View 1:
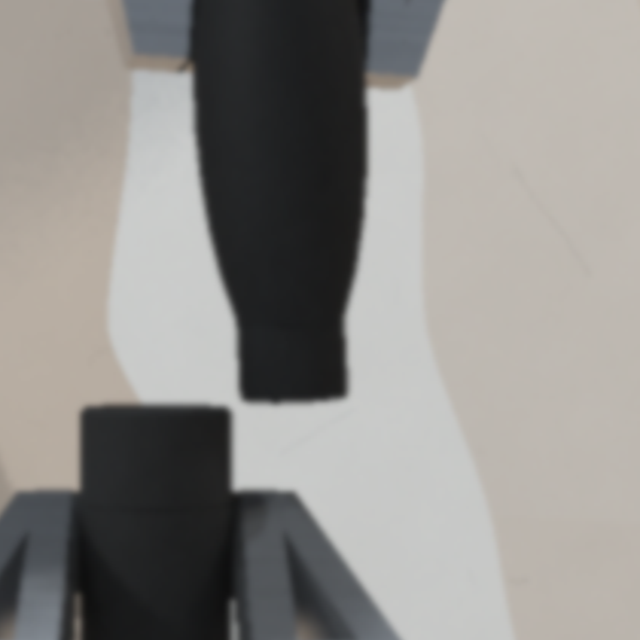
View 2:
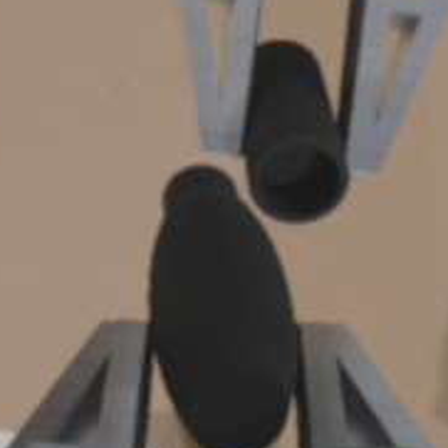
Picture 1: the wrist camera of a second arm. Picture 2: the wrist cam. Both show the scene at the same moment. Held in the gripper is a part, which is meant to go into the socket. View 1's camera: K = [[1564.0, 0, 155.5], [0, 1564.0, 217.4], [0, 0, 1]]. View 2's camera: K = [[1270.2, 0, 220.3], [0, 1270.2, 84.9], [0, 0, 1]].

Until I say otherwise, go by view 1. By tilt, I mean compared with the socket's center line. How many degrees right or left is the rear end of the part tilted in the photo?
3° left.
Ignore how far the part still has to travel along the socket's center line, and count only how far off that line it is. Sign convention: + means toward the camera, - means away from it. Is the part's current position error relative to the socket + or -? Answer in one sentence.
The error is -.
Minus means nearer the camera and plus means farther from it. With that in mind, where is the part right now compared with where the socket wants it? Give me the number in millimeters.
+4.1 mm
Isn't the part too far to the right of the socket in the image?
Yes
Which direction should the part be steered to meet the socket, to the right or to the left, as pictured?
It should be steered to the left.
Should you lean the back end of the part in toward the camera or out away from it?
away
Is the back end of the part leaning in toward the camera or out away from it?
toward
